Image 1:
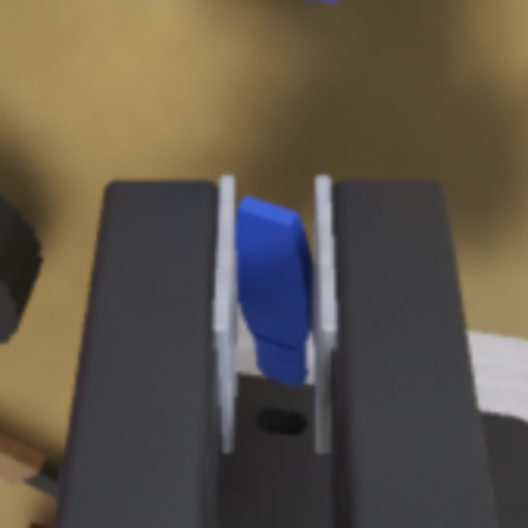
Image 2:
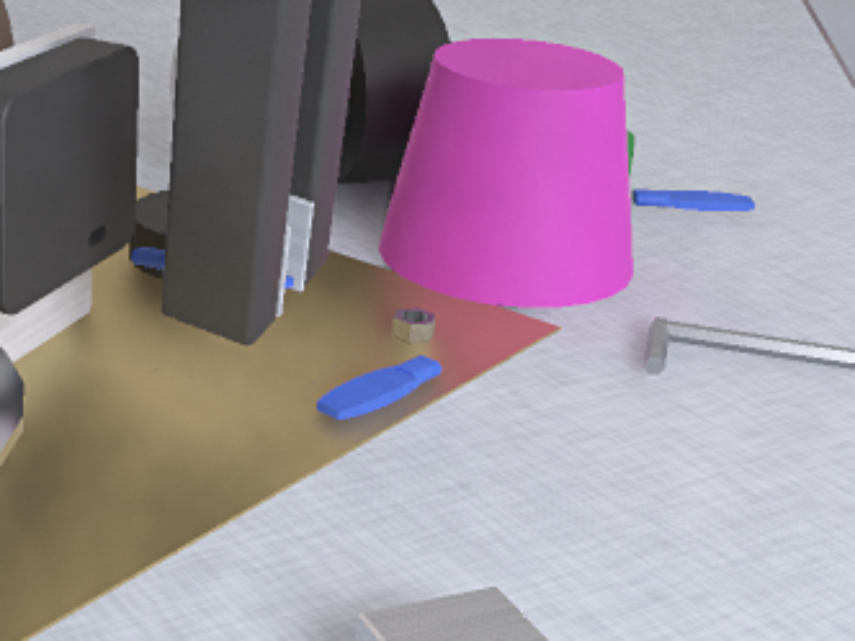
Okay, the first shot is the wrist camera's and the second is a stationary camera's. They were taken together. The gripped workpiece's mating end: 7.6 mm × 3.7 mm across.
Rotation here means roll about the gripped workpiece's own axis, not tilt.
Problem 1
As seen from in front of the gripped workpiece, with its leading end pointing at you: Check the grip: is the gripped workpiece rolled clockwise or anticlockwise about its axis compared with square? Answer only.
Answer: Anticlockwise
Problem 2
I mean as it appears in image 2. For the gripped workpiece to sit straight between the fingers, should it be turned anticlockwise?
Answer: Yes
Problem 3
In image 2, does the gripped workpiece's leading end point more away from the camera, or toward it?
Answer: Away
